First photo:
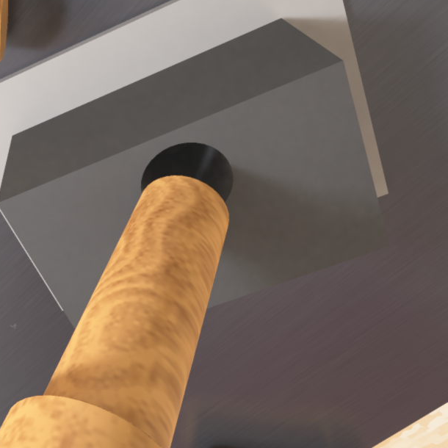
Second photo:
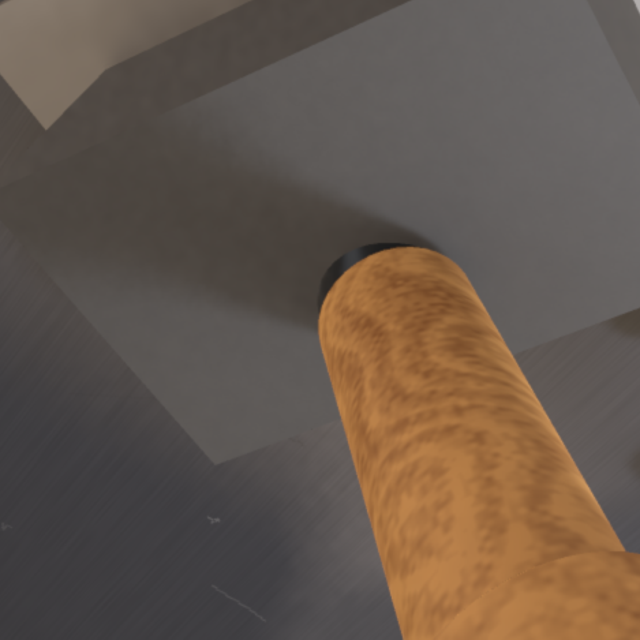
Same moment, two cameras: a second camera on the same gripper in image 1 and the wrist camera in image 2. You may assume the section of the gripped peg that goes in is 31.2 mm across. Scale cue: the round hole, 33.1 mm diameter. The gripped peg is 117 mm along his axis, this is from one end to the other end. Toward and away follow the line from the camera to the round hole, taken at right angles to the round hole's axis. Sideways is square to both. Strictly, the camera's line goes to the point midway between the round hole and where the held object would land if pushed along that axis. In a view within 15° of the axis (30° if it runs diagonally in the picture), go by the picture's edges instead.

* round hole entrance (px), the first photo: [186, 184]
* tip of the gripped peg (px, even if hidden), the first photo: [184, 210]
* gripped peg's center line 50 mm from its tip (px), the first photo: [144, 314]
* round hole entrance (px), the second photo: [396, 307]
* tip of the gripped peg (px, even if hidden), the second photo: [396, 313]
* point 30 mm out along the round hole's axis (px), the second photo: [368, 409]
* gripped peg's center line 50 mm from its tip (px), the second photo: [462, 469]
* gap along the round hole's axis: 8.8 mm
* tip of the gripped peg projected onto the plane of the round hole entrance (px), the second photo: [403, 286]
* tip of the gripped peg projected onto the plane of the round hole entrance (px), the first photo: [179, 197]
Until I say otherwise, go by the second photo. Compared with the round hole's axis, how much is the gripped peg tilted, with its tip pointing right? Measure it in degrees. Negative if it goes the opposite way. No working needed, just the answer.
-19
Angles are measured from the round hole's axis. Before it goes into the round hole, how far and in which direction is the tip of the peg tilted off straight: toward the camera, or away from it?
13° away from the camera
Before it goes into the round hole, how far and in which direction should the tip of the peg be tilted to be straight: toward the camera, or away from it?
13° toward the camera
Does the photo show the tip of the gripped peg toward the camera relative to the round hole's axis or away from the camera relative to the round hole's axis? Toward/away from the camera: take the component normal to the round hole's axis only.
toward
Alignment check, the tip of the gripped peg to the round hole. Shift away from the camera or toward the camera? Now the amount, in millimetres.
away, 5.8 mm
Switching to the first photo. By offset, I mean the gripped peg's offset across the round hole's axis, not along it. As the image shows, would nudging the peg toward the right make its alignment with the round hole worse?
No
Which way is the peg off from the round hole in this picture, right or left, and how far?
Left, 3.9 mm
